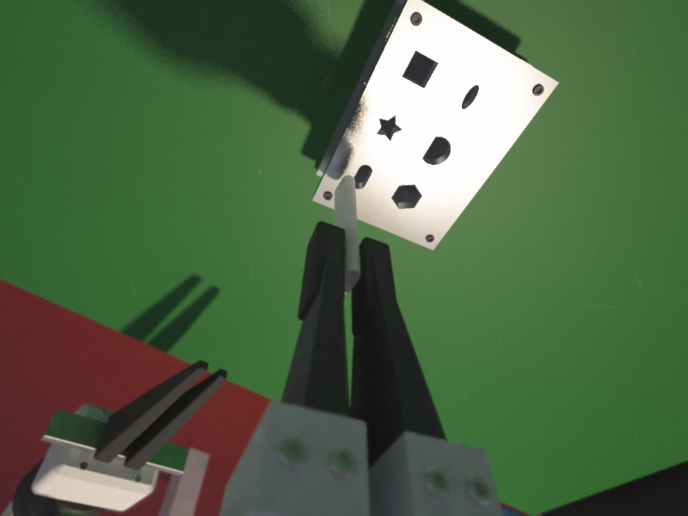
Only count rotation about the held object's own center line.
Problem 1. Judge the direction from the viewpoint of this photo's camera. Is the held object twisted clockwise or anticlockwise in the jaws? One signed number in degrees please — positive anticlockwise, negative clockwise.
-6
